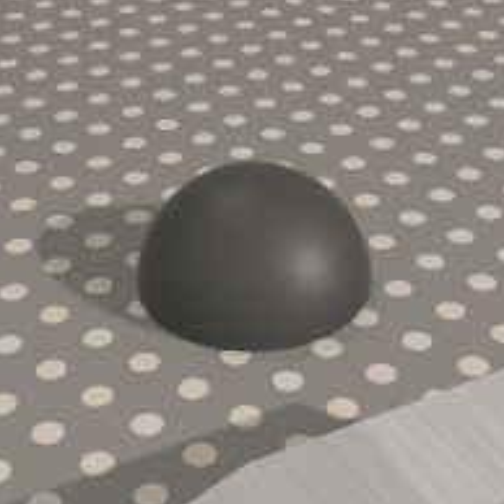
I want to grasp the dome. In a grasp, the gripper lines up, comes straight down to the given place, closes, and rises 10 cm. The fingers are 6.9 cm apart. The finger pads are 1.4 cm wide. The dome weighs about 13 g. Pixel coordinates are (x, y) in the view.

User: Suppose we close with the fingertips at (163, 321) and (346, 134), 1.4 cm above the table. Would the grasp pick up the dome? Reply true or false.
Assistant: false
